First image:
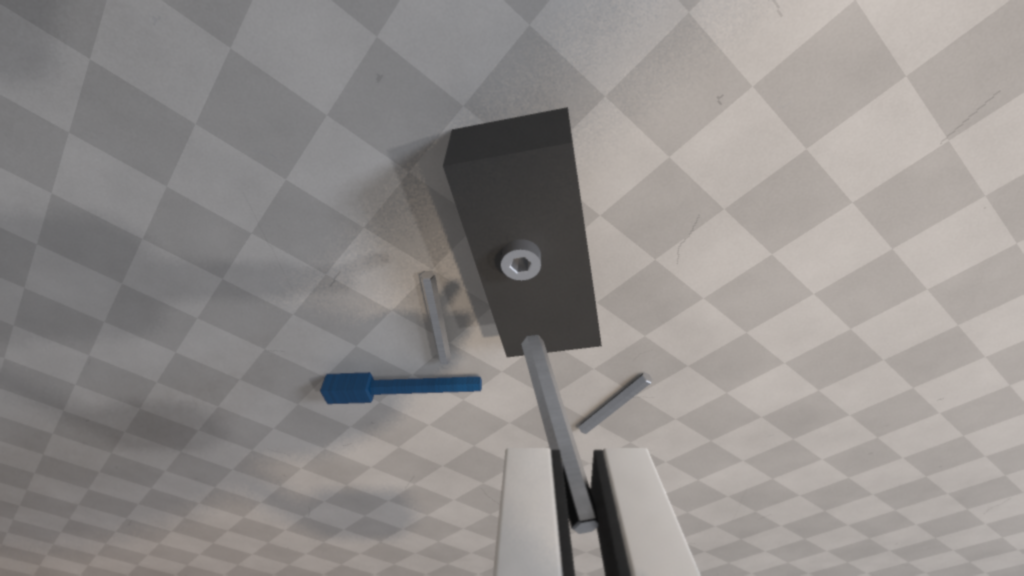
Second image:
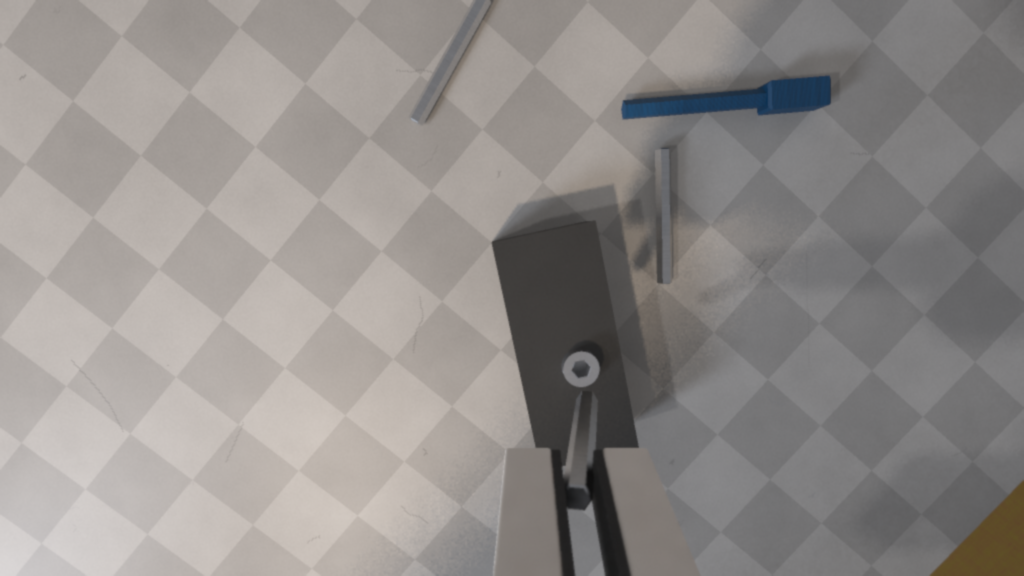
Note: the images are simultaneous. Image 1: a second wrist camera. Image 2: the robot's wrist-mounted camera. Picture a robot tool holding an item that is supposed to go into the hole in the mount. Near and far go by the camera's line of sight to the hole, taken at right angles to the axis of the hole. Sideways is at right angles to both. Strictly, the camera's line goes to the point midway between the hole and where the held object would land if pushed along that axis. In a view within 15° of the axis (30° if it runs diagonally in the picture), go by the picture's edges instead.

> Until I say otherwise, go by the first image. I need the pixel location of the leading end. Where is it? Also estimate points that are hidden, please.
(532, 341)
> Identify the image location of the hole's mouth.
(520, 265)
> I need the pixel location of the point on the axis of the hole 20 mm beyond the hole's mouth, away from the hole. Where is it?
(520, 308)
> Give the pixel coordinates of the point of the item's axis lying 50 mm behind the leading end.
(582, 512)
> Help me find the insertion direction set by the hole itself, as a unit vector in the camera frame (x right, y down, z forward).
[0.02, -0.67, 0.74]
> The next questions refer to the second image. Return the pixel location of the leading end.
(587, 399)
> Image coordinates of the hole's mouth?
(581, 369)
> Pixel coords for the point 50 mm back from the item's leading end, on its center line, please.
(577, 489)
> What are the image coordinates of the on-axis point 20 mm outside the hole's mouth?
(591, 386)
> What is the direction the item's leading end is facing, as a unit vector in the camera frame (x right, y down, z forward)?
[0.18, -0.16, 0.97]
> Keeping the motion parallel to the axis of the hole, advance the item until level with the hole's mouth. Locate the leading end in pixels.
(571, 369)
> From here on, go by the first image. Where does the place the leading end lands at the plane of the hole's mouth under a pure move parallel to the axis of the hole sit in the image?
(531, 265)
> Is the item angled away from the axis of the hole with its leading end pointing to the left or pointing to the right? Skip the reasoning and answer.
Left
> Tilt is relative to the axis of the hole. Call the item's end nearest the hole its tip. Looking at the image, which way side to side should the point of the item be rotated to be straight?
Right
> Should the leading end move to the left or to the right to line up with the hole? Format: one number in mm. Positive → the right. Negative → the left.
-4
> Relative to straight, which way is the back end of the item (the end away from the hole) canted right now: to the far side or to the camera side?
Camera side
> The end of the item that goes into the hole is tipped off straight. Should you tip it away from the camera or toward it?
toward
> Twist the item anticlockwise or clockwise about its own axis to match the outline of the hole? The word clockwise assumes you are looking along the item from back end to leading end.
Anticlockwise
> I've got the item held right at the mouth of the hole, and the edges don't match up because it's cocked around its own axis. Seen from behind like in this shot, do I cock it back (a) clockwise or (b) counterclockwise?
b
